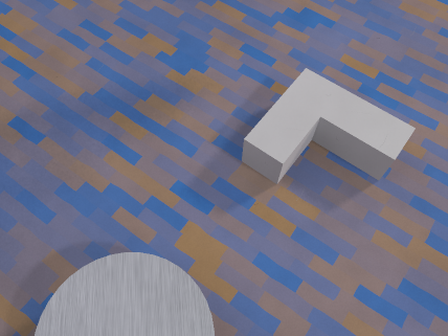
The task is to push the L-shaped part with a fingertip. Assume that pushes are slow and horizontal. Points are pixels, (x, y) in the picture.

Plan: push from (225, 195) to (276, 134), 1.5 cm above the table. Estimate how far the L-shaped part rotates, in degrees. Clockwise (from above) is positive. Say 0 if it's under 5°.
14
